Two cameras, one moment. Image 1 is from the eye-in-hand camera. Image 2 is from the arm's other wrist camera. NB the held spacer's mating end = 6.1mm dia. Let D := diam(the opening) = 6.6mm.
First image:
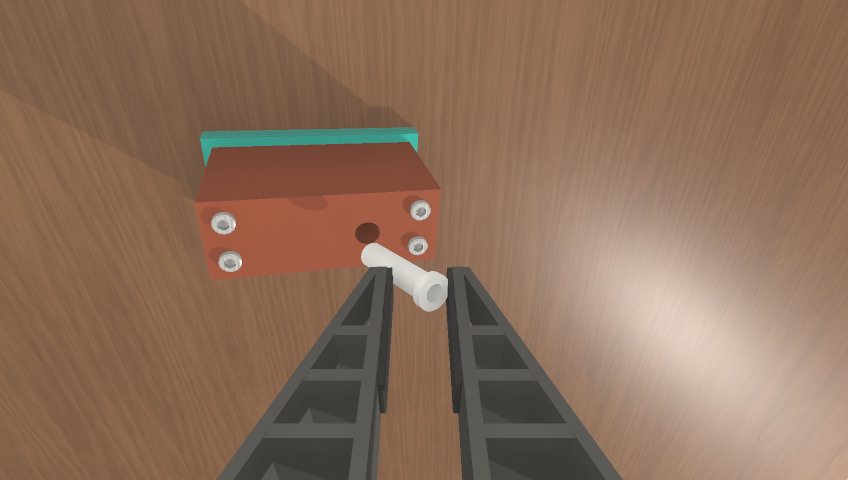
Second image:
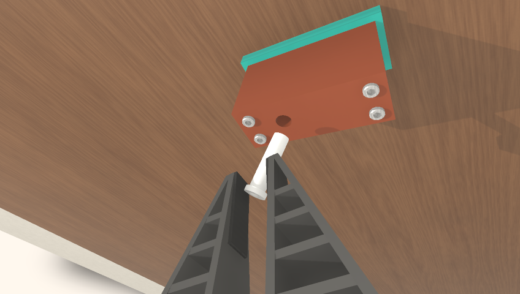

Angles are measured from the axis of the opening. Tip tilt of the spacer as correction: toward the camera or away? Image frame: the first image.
As correction, the tip should be tilted 4° toward the camera.
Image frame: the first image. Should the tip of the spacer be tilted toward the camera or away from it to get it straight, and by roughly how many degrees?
Toward the camera, 4°
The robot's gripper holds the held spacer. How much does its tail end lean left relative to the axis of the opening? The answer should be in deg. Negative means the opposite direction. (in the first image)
-24
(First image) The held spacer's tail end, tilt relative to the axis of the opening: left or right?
Right
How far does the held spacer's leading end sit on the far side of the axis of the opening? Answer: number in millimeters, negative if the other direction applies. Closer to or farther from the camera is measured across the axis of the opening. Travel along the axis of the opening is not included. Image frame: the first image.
0.4
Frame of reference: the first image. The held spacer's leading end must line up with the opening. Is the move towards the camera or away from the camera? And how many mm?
0.4 mm towards
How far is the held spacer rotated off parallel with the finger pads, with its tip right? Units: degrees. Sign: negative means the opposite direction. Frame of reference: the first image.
-37
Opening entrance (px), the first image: [367, 233]
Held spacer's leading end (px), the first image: [371, 254]
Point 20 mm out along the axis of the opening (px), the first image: [381, 278]
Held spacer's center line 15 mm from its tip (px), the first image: [407, 276]
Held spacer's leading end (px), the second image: [281, 136]
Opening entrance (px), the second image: [283, 121]
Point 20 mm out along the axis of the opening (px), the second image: [277, 159]
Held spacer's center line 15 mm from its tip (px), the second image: [265, 171]
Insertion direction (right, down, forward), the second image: [0.17, -0.74, 0.65]
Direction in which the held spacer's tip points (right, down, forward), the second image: [0.42, -0.85, 0.32]
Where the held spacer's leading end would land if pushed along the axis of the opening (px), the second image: [284, 120]
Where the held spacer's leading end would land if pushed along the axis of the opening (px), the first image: [365, 235]
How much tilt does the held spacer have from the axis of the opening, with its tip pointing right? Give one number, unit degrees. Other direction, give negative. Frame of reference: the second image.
14
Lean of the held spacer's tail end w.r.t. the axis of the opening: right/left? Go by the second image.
Left
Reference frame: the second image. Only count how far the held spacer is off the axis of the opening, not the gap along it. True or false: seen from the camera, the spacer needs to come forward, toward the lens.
False
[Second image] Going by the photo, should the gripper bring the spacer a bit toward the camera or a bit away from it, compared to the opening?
A bit away from the camera, 0.7 mm.
